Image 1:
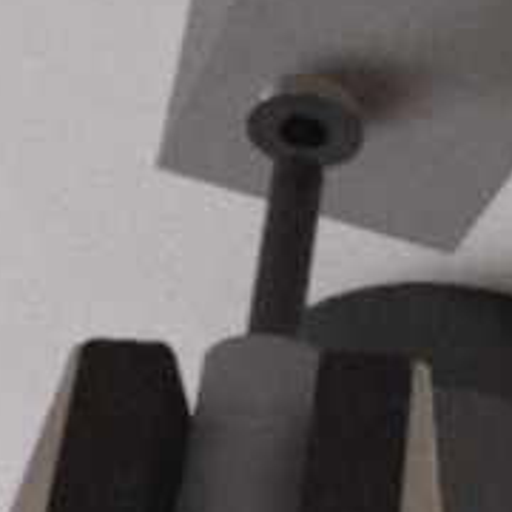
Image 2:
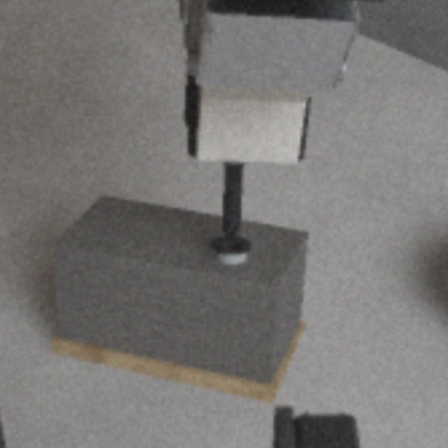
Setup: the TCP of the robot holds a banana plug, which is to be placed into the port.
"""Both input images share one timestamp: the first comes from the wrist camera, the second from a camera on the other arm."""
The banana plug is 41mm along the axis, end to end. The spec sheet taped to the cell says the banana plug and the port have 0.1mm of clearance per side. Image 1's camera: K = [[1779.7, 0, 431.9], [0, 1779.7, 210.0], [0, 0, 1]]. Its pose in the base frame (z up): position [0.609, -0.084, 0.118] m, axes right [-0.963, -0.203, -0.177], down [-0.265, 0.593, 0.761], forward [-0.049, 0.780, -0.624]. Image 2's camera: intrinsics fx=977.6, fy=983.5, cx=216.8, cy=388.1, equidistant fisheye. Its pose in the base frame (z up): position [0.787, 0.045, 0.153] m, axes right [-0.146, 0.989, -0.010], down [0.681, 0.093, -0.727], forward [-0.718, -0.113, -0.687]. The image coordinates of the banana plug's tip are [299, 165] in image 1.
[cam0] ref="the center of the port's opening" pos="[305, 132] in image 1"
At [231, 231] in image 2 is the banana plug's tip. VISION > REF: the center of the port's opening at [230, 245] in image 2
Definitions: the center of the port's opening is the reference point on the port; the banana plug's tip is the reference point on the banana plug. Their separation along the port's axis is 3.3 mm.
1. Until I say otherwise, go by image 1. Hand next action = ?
It's lined up and straight, so slide it straight in.

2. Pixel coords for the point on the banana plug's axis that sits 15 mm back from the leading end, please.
[274, 333]

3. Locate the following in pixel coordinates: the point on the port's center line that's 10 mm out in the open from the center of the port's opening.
[289, 237]

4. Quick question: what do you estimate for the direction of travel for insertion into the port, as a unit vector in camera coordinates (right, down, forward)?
[0.07, -0.80, 0.60]

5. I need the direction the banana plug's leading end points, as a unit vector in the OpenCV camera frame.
[0.07, -0.80, 0.60]

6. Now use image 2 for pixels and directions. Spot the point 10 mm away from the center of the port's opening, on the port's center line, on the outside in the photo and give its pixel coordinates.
[232, 204]

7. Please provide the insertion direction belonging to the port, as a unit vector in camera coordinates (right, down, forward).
[-0.03, 0.80, 0.60]

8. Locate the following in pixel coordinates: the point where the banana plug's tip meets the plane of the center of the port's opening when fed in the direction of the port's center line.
[230, 245]

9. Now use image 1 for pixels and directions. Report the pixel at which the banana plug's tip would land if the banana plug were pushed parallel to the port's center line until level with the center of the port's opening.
[304, 131]
